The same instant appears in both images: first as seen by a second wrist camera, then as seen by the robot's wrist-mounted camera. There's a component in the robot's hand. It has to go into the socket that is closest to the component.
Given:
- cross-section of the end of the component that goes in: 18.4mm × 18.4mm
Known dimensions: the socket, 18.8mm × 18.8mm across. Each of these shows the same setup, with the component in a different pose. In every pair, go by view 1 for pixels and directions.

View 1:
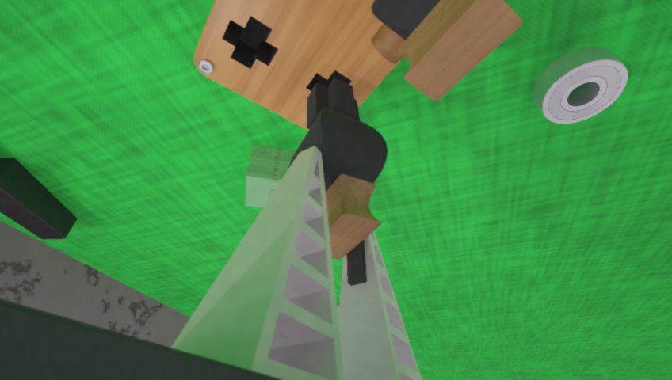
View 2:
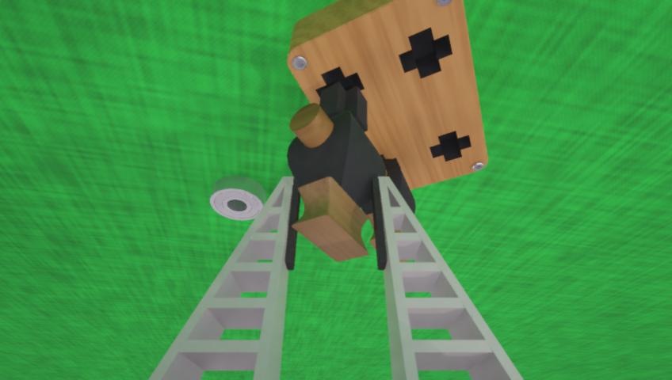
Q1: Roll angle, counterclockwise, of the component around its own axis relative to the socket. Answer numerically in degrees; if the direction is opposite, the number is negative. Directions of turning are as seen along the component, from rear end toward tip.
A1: 7

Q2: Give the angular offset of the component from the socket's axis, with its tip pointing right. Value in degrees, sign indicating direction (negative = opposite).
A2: -3

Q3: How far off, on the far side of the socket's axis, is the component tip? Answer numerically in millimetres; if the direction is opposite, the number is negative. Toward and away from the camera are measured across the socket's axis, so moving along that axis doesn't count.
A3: -2

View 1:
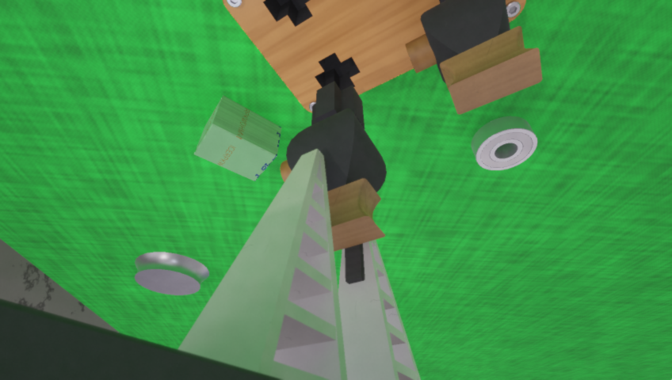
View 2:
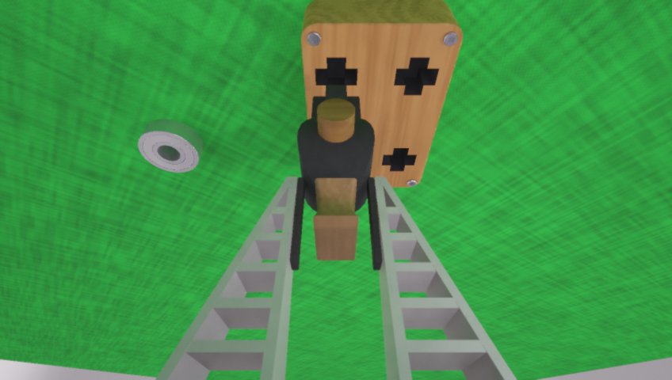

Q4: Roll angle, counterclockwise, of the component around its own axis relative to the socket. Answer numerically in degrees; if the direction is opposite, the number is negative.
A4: 0

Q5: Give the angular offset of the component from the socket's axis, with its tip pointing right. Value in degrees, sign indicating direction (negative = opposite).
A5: 0

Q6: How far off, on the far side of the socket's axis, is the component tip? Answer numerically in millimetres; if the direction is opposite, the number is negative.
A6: 0

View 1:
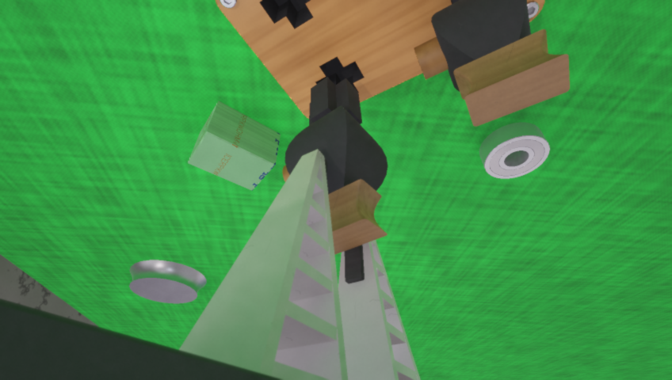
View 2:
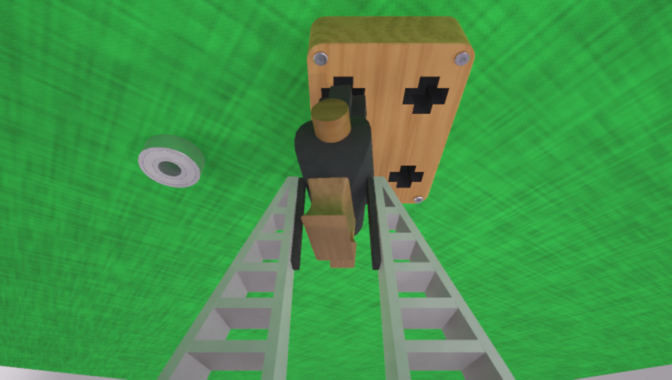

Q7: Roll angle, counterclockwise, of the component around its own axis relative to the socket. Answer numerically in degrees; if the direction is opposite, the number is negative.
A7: 8

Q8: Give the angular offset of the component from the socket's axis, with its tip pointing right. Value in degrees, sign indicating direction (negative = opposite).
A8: -2

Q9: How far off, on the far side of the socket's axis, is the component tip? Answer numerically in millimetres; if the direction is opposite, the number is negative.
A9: 1

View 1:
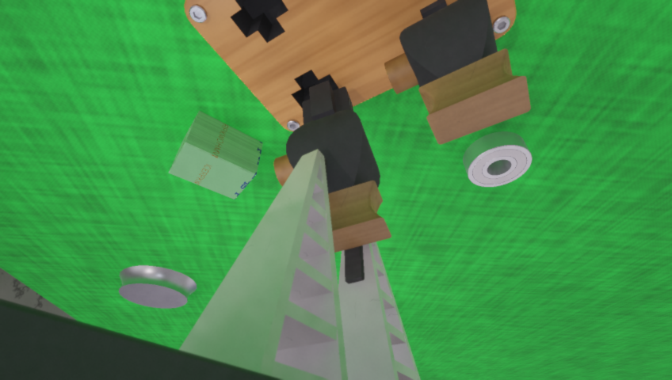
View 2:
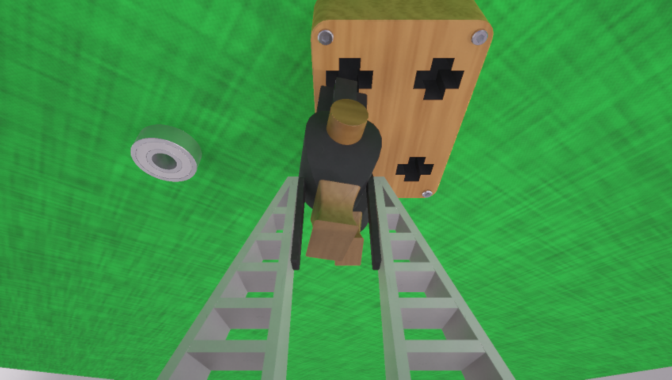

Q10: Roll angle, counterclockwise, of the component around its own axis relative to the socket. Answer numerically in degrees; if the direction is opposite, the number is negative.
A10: -10

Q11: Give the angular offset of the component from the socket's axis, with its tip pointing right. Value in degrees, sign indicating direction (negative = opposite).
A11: -6

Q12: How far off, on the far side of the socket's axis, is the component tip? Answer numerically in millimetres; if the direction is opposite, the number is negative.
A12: 0

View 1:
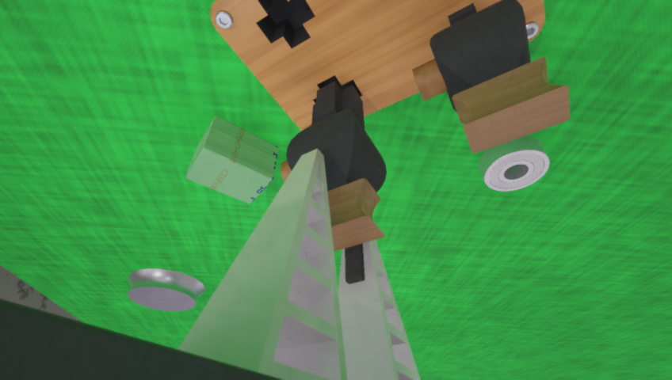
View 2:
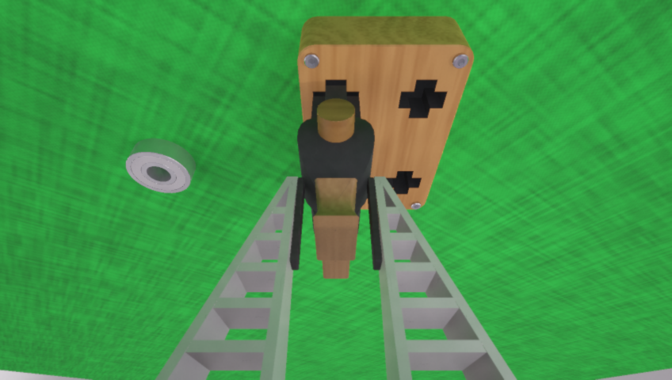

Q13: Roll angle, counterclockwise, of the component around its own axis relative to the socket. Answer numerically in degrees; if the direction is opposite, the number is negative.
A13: 0

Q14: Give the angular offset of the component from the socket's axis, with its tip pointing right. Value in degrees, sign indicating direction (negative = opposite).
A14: 0

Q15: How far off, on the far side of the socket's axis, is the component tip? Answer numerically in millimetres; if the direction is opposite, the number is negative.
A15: 0

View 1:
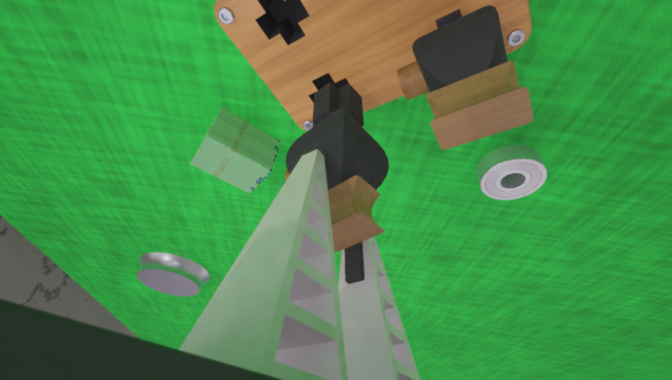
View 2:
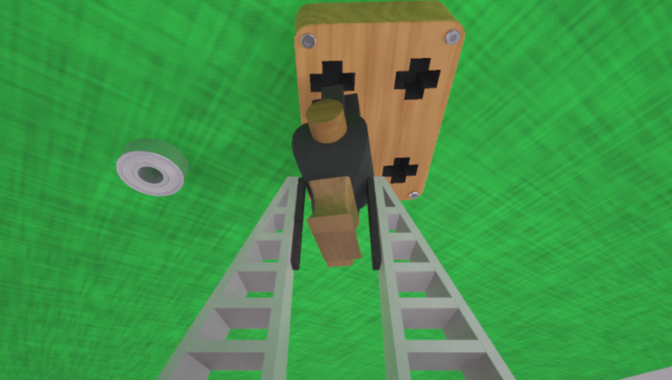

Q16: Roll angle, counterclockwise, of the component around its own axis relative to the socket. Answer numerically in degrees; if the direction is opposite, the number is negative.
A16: 11

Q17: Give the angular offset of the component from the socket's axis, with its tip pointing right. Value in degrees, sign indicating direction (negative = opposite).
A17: -5

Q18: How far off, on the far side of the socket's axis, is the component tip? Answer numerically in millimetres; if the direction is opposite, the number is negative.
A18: -4
